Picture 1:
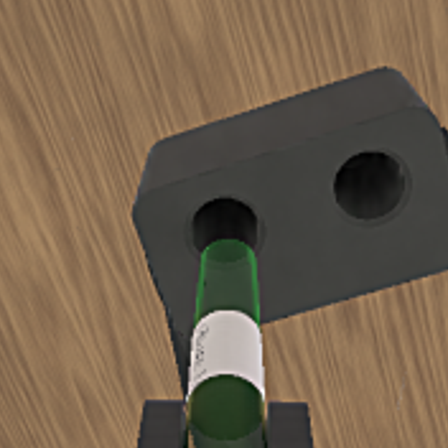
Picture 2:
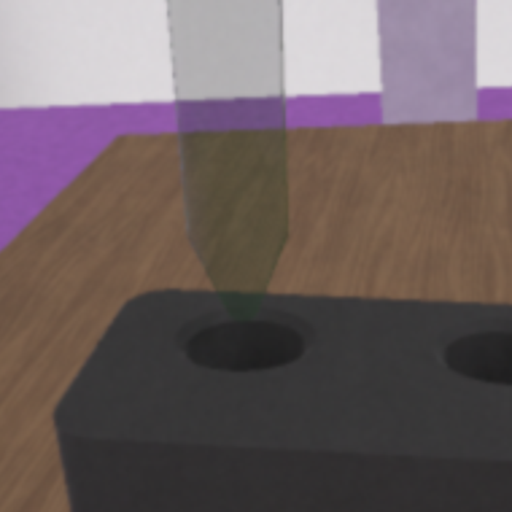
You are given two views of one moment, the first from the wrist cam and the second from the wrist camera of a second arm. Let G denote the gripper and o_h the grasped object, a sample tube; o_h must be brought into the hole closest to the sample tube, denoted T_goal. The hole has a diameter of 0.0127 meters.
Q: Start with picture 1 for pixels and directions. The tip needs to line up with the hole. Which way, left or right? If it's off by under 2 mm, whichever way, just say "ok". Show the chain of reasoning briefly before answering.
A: Tip at (228, 246), hole at (224, 232)
Gap along the axis ≈ 3.2 mm
Pushed straight in, it lands at (228, 240)
Its miss has a component of 3.8 px right
Scale that way ≈ 5.51 px/mm
Offset = 3.8 / 5.51 = 0.7 mm
Answer: ok
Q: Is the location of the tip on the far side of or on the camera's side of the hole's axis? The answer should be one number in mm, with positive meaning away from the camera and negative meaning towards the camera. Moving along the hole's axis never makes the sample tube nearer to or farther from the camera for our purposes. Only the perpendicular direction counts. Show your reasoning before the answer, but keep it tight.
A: Picture 1: tip at (228, 246), hole at (224, 232)
Picture 2: tip at (243, 316), hole at (245, 337)
Let g be the gap along the axis, d the offset away from picture 1's camera, and s the offset to the right in picture 1
s ≈ 0.7 mm
In picture 1 it looks 2.4 mm out along the axis: 0.35 g + 0.94 d - 0.01 s = 2.4
In picture 2 it looks 2.1 mm out along the axis: 0.89 g - 0.38 d - 0.23 s = 2.1
Solving: g = 3.1 mm, d = 1.4 mm
Answer: 1.4
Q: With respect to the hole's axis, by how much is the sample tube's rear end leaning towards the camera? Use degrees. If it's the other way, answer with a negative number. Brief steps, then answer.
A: If it were straight, the sample tube would be seen about 22° from end-on
It's seen about 22° from end-on
Its rear end leans 22 - 22 = 0°
Answer: 0
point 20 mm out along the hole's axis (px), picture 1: (223, 276)
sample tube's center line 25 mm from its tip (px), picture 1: (227, 306)
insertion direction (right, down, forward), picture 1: [0.01, -0.46, 0.89]
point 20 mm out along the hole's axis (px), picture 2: (234, 144)
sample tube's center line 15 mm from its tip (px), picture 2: (234, 169)
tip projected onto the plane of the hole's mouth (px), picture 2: (244, 344)
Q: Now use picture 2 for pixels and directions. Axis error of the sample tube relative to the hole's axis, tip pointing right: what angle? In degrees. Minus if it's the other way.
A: 0
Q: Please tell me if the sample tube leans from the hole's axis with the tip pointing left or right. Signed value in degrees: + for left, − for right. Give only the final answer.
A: 0
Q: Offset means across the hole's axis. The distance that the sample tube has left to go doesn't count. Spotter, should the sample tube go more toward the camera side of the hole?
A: No
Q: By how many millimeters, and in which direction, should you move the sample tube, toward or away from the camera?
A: 1.6 mm away from the camera
